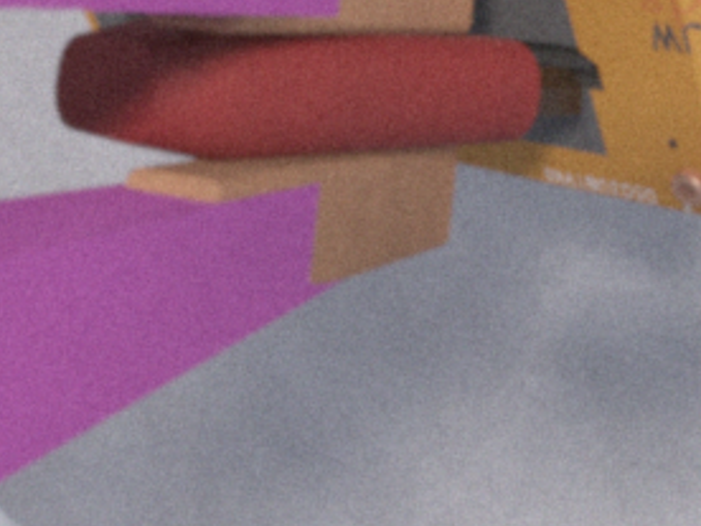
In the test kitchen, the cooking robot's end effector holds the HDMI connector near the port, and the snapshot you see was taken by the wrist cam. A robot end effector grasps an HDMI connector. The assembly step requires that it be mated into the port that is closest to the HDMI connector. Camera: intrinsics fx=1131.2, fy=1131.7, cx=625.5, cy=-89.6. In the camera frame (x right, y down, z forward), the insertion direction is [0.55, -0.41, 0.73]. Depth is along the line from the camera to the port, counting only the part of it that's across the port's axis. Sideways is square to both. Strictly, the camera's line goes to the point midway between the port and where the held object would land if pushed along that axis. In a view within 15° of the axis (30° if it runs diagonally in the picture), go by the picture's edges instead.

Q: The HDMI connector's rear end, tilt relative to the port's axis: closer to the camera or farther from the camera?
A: closer

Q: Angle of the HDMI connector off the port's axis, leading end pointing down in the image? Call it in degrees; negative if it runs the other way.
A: 25
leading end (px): (531, 83)
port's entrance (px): (544, 63)
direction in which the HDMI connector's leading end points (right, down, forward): [0.59, 0.12, 0.80]
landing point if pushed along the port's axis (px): (548, 69)
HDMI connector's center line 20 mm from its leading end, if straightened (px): (398, 197)
